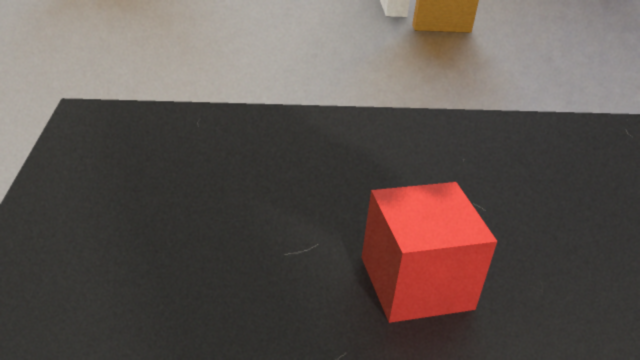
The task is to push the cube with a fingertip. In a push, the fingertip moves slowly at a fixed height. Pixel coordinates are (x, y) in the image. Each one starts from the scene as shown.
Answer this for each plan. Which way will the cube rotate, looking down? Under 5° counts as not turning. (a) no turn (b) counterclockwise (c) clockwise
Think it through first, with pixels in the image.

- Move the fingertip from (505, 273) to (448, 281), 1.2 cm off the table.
Center of mass: (423, 250)
Looking along the push, its line passes 1.2 cm left of the center of mass.
Pushing on the left turns it clockwise.
Answer: c

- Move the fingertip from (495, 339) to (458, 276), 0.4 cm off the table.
Center of mass: (423, 250)
Looking along the push, its line passes 1.9 cm right of the center of mass.
Pushing on the right turns it counterclockwise.
Answer: b
